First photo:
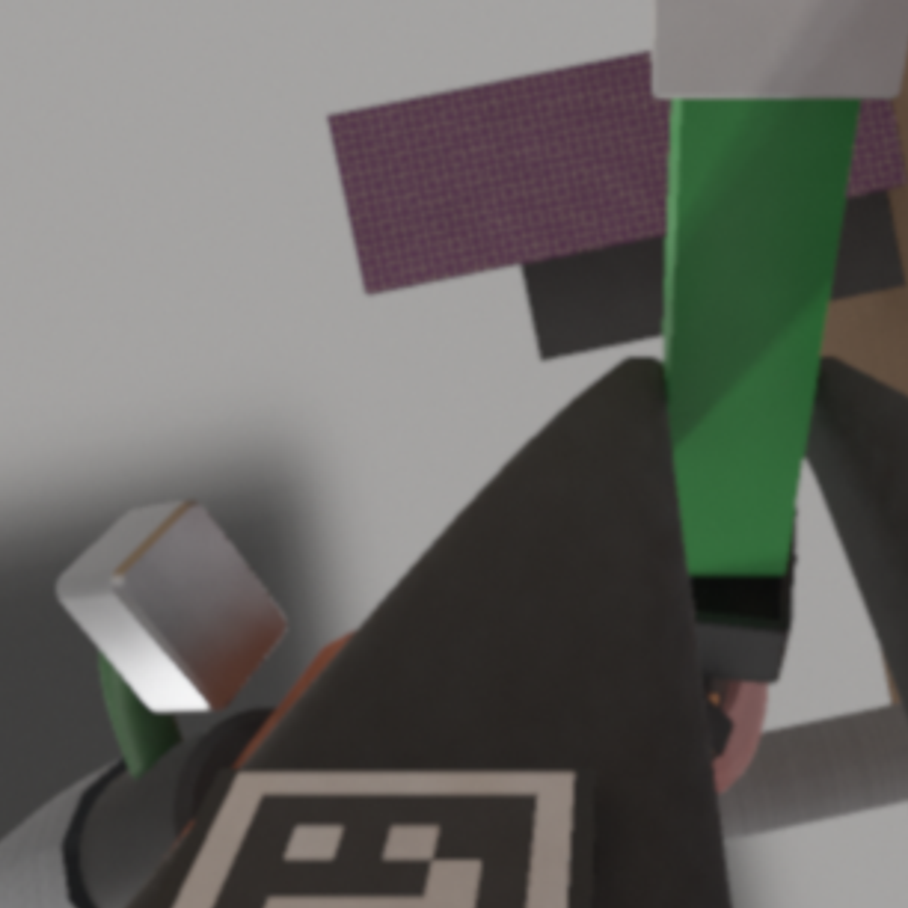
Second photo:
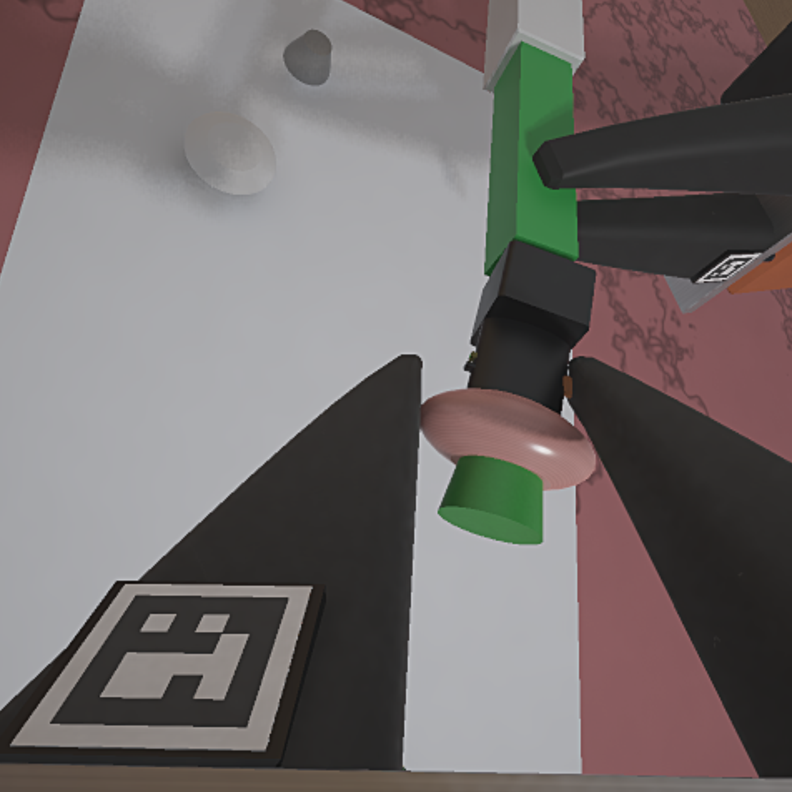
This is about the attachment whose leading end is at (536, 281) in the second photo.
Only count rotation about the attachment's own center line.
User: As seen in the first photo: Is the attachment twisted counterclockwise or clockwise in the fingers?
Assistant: counterclockwise
